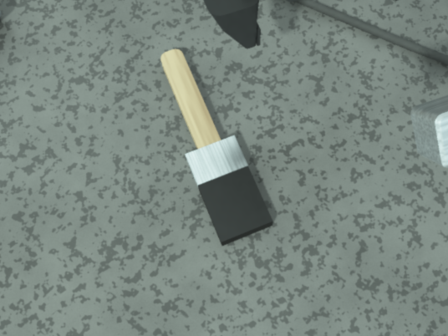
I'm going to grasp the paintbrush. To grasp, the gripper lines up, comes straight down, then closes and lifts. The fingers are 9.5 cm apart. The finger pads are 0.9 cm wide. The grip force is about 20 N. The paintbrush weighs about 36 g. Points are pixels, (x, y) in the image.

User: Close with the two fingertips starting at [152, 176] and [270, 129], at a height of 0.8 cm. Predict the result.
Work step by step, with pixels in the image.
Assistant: Way in: clear.
The fingers overlap it by 0.5 cm from their tips.
Width at the pads: 3.8 cm
Once gripped, the pads press on it head-on.
Weight: about 36 g
Center of mass: [212, 152], 0.1 cm horizontally from the middle of where it's gripped
The pads can hold that.
Answer: It's held firmly, and lifts cleanly.
